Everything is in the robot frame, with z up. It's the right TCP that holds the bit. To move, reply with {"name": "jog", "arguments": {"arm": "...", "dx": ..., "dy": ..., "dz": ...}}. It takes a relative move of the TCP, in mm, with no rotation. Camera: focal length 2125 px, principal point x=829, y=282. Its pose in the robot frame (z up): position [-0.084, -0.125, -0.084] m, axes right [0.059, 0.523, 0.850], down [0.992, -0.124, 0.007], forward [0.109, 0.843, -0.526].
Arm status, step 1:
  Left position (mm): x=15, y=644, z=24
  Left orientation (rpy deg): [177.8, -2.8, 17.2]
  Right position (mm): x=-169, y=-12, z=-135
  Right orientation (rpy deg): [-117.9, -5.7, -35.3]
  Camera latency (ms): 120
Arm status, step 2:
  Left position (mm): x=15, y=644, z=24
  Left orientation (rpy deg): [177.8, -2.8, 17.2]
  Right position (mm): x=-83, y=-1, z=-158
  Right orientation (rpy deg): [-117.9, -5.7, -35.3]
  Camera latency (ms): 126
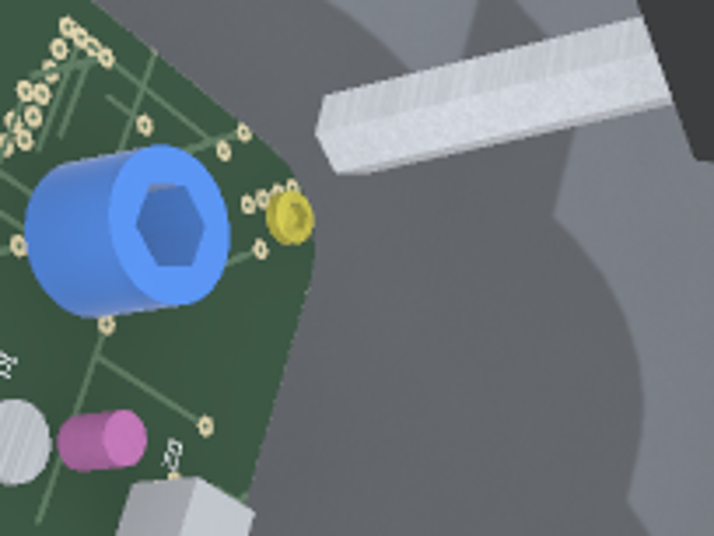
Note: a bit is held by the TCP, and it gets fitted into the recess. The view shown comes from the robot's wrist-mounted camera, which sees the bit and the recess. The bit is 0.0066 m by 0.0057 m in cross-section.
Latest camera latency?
126 ms
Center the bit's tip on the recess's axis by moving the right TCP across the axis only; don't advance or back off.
{"name": "jog", "arguments": {"arm": "right", "dx": 4, "dy": -2, "dz": 1}}
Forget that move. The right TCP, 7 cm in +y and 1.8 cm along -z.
{"name": "jog", "arguments": {"arm": "right", "dx": 0, "dy": 70, "dz": -18}}
